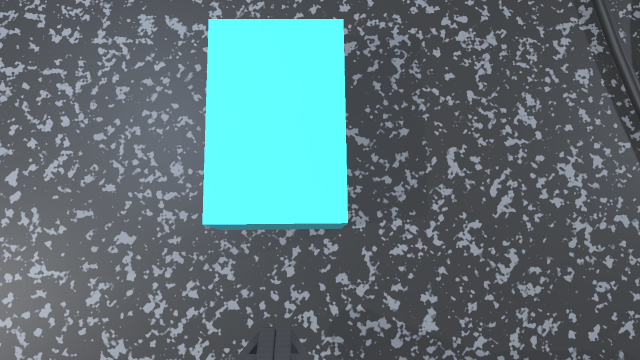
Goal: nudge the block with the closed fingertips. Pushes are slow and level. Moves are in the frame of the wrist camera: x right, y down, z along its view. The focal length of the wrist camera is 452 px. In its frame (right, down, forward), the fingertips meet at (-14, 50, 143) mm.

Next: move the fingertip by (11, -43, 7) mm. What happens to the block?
It slides, and turns counterclockwise by about 5° (seen from above).

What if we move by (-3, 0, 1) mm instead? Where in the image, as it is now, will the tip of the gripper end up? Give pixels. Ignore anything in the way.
(268, 336)
